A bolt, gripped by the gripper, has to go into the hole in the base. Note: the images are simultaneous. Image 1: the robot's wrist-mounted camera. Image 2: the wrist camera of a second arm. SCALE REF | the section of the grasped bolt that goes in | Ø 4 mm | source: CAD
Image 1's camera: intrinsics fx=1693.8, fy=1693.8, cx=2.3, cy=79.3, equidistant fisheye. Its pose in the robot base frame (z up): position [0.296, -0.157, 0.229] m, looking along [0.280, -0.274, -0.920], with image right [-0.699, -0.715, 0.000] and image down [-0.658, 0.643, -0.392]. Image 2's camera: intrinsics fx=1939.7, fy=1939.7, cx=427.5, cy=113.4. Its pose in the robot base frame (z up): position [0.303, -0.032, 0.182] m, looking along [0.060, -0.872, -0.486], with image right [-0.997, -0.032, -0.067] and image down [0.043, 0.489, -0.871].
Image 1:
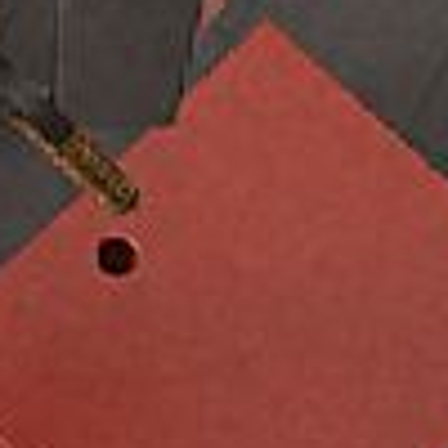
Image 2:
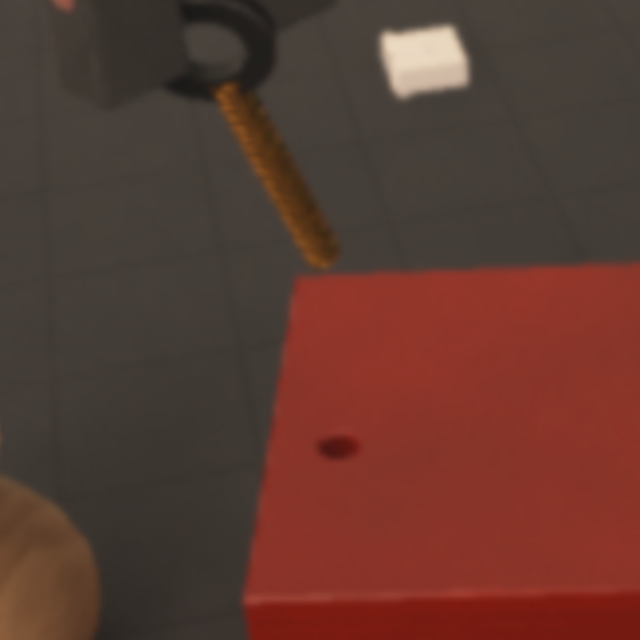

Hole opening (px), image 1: (117, 255)
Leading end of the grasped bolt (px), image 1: (122, 200)
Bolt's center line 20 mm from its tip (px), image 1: (56, 133)
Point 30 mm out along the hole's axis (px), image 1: (136, 165)
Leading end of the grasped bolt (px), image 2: (324, 255)
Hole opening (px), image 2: (339, 444)
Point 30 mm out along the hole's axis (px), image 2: (314, 223)
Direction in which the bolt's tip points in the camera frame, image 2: [0.31, 0.68, 0.67]
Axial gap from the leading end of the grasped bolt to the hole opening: 27.8 mm
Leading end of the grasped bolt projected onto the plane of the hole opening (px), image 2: (347, 460)
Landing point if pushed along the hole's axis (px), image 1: (106, 278)

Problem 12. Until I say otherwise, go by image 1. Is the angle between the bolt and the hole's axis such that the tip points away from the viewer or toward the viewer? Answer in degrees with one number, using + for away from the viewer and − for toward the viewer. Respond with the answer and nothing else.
5.2

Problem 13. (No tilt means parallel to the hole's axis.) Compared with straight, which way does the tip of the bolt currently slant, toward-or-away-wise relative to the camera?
Away from the camera

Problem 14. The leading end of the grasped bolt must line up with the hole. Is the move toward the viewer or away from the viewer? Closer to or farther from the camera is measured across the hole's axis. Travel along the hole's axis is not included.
Away

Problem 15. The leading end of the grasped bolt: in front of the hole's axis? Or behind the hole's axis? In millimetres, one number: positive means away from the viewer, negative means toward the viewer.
-3.1

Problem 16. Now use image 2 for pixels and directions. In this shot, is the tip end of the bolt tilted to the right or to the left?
It's tilted to the right.
